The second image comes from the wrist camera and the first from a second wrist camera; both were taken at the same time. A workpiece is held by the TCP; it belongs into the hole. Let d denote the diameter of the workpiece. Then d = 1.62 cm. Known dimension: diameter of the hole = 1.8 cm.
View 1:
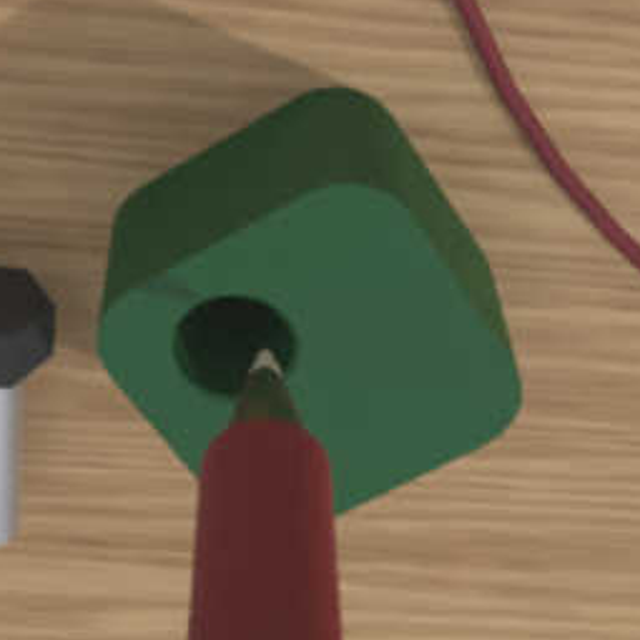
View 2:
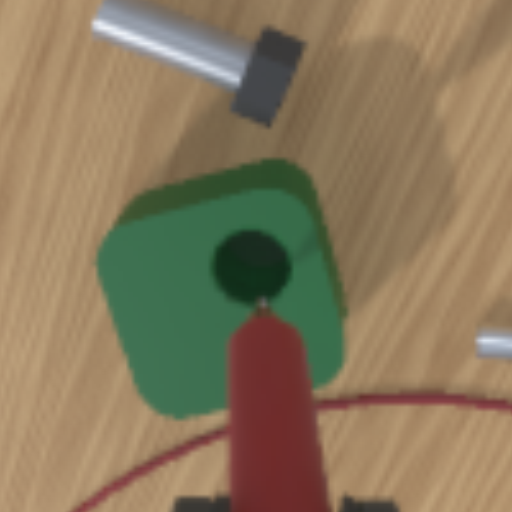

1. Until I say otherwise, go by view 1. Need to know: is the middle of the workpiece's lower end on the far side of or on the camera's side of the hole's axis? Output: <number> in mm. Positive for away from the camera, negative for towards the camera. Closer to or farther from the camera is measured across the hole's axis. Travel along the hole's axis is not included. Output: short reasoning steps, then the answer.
View 1: leading end at [265, 355], hole at [232, 350]
View 2: leading end at [261, 302], hole at [251, 268]
Let g be the gap along the axis, d the offset away from view 1's camera, and s the offset to the right in view 1
s ≈ 4.7 mm
In view 1 it looks 0.7 mm out along the axis: 0.58 g + 0.82 d - 0.01 s = 0.7
In view 2 it looks 4.0 mm across the axis (right is positive): -1.0 d - 0.06 s = 4.0
Solving: g = 7.3 mm, d = -4.3 mm
=> -4.3

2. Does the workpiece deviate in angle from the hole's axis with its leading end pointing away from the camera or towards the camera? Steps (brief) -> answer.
Leading end at [265, 355]
50 mm back along its center line: [265, 581]
If it were straight, that would be at [271, 616]
The difference has a component of 33.5 px towards the camera
At about 6.61 px/mm, that's 33.5 / 6.61 = 5.1 mm
Its tail end leans asin(5.1 / 50) = 6° that way, so its leading end points away from the camera
=> away
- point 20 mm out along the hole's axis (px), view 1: [232, 436]
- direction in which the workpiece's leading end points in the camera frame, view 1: [0.01, -0.42, 0.91]
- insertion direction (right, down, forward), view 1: [0.00, -0.51, 0.86]
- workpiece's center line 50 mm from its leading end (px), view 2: [270, 397]
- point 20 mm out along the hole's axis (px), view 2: [244, 297]
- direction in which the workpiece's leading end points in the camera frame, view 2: [0.01, -0.45, 0.90]
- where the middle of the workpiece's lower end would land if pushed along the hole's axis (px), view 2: [263, 292]
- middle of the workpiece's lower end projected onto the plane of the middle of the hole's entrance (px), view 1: [264, 325]
